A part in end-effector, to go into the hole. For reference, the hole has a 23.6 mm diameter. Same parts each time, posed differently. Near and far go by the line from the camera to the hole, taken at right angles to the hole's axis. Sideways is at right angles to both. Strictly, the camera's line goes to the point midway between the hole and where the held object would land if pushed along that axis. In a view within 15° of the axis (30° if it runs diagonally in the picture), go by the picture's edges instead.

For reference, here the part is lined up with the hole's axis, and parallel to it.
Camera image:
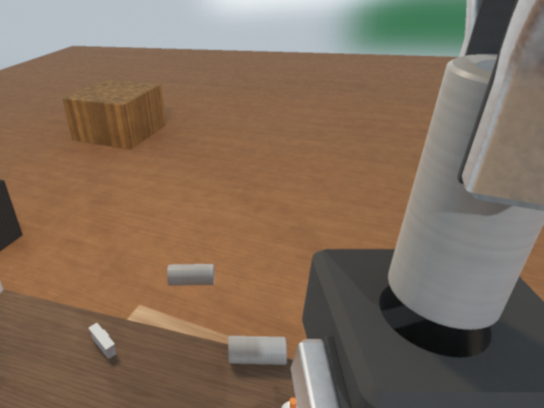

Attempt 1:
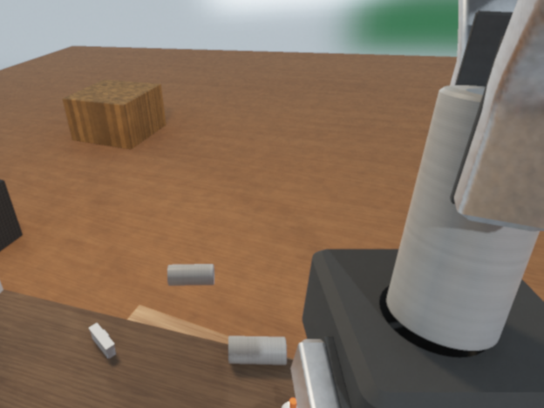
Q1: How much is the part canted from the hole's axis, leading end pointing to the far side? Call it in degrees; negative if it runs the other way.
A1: -9

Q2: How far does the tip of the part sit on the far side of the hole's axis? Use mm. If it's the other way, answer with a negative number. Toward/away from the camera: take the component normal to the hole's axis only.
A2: -2

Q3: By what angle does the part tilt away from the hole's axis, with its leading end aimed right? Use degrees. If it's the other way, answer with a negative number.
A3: 2

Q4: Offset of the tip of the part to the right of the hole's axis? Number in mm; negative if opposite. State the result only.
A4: 1

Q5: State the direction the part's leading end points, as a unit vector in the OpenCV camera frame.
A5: [-0.06, 0.93, 0.35]

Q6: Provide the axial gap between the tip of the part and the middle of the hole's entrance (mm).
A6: 2 mm

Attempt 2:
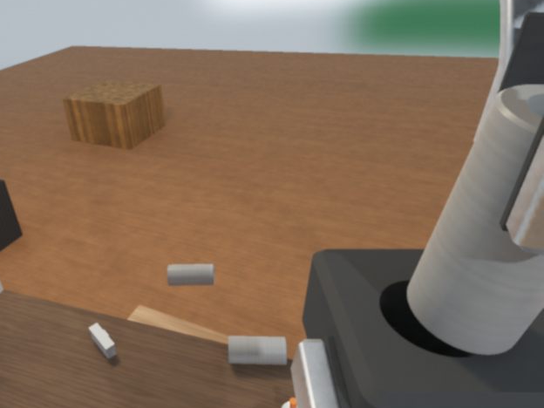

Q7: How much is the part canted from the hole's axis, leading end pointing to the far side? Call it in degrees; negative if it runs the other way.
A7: 6

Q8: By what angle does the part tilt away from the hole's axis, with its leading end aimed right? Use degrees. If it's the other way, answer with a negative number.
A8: -5

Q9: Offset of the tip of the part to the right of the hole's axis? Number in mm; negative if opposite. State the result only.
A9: 5

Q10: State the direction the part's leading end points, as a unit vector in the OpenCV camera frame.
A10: [-0.01, 0.80, 0.60]

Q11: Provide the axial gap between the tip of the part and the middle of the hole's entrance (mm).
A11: 4 mm

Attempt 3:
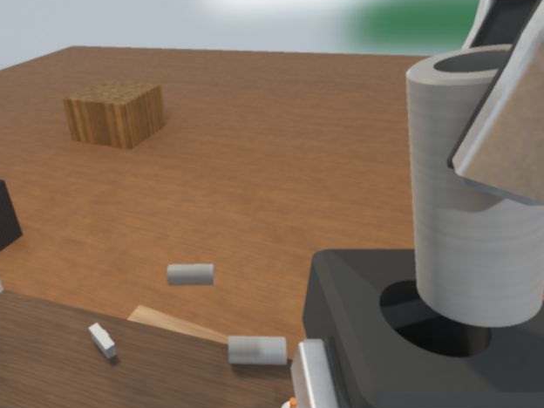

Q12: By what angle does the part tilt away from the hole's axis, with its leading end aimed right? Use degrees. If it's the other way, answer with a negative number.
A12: 14

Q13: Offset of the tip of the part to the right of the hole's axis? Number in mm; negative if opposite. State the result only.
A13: 6

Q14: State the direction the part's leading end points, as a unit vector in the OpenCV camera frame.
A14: [0.24, 0.89, 0.39]

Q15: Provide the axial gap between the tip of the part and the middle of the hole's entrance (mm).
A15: 10 mm

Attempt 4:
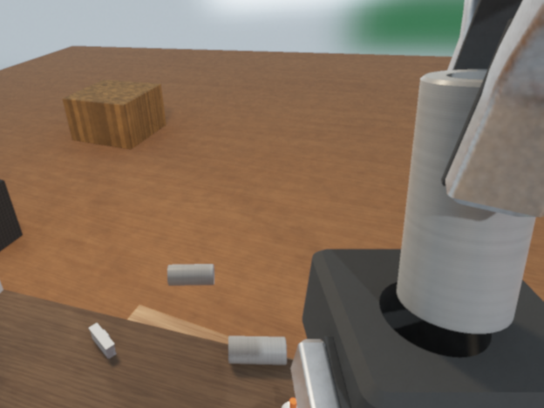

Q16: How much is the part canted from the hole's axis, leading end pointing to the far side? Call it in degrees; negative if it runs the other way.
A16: -6

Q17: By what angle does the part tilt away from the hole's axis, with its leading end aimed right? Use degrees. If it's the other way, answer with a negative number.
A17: 9

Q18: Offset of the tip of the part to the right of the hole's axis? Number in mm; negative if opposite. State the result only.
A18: 2

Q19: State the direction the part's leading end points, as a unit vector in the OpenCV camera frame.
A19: [0.06, 0.94, 0.33]

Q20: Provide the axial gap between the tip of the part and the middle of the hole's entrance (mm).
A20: 6 mm
